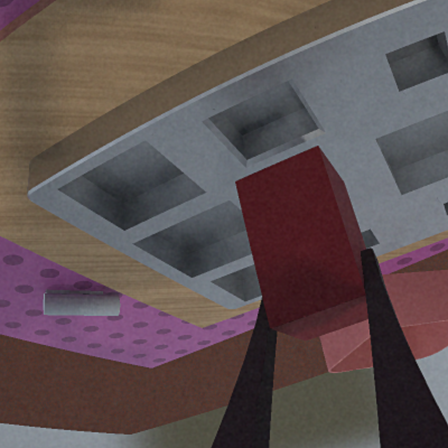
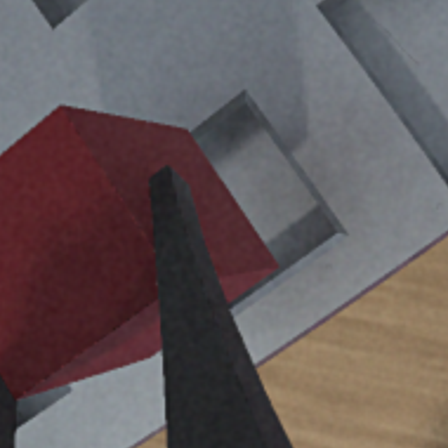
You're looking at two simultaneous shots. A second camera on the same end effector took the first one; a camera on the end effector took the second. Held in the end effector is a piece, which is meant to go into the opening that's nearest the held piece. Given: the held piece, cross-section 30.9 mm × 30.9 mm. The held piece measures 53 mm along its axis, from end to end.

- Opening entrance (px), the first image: (266, 126)
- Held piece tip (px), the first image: (292, 181)
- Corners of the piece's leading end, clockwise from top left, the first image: (234, 181), (318, 144), (344, 181), (270, 211)
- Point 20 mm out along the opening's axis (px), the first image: (276, 167)
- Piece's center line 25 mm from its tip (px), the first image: (310, 243)
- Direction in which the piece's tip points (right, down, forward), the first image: [-0.26, -0.90, 0.36]
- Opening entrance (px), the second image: (227, 213)
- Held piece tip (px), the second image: (169, 244)
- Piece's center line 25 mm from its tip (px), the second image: (114, 248)
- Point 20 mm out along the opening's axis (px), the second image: (199, 220)
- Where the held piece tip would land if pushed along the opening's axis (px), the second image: (213, 232)
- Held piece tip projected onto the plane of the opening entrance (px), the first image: (276, 120)
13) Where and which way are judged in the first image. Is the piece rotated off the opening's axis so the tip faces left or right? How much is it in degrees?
1 degree left
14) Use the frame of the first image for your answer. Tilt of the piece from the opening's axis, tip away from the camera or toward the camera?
Toward
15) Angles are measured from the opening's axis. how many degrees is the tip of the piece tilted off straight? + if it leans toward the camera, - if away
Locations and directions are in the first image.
+4°
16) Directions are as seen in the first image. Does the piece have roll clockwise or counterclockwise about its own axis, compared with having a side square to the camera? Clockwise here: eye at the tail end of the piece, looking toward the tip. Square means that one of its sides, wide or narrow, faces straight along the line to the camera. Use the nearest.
Counterclockwise
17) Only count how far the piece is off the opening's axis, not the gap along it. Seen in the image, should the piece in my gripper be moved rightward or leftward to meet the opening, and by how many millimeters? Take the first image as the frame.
Leftward, 4.2 mm
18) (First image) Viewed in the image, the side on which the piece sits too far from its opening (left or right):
Right
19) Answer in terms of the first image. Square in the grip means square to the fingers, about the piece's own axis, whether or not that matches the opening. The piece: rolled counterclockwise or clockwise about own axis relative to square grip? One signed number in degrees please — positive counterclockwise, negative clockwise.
0
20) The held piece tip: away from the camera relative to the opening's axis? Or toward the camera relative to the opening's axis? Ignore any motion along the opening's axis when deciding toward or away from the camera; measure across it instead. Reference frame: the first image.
Toward
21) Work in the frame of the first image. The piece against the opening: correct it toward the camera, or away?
away
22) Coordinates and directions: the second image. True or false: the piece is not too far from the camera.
False
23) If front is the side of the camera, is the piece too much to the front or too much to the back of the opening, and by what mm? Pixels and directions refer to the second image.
Too much to the back, 3.9 mm.
